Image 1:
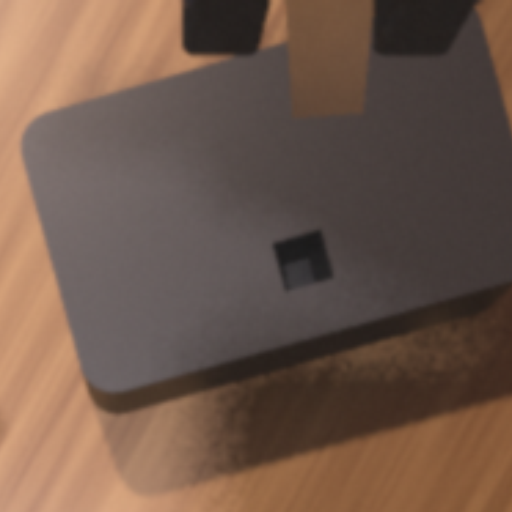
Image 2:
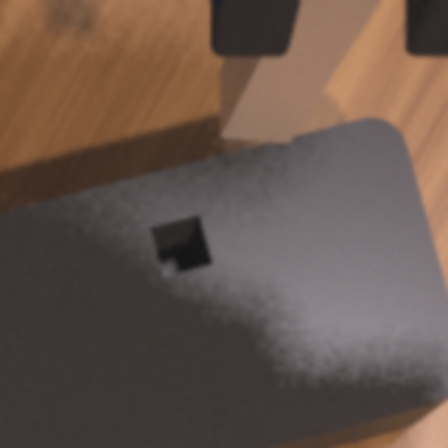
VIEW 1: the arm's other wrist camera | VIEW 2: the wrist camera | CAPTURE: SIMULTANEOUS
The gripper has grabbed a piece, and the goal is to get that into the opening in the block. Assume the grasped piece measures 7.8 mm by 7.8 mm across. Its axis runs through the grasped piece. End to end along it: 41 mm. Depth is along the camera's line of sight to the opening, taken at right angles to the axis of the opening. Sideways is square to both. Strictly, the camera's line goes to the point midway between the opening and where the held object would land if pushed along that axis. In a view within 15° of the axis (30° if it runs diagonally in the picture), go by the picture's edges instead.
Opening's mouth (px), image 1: (303, 260)
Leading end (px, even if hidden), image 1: (327, 81)
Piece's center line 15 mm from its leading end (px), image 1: (328, 17)
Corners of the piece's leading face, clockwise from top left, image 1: (296, 53), (359, 47), (359, 111), (296, 115)
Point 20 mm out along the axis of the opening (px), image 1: (321, 217)
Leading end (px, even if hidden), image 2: (253, 107)
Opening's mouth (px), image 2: (181, 245)
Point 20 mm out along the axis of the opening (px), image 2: (191, 194)
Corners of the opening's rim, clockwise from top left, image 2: (149, 227), (199, 214), (213, 264), (163, 277)
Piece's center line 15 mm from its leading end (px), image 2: (295, 31)
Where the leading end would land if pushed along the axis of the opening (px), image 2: (208, 270)
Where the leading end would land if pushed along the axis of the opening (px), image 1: (276, 236)

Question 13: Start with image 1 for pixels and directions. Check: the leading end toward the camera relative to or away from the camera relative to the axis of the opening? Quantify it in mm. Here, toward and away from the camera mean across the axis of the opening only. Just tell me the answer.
Away, 2.1 mm

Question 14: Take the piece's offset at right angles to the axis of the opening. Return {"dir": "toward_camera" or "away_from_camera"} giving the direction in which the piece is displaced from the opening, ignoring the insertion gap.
{"dir": "away_from_camera"}

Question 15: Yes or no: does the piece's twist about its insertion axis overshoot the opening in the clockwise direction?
Yes

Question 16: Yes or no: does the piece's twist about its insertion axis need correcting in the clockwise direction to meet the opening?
No

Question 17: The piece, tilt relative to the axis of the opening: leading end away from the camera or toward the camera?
Away

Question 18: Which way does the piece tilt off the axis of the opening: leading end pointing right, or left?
Right

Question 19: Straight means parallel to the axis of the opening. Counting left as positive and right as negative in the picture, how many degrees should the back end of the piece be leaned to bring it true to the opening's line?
-7°
